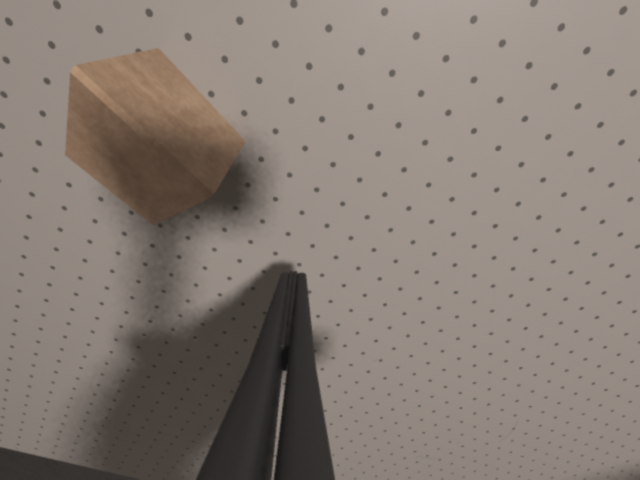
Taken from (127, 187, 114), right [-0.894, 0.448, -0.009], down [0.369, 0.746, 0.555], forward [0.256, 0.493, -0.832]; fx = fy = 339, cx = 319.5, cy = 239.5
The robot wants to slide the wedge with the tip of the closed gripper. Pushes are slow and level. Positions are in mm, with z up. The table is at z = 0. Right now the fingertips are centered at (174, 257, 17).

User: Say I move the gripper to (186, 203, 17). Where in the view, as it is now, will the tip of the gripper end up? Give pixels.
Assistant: (174, 174)

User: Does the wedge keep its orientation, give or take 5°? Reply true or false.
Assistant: true

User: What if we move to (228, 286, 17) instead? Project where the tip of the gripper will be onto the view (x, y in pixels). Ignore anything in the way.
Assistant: (221, 364)

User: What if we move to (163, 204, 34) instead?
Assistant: (225, 169)
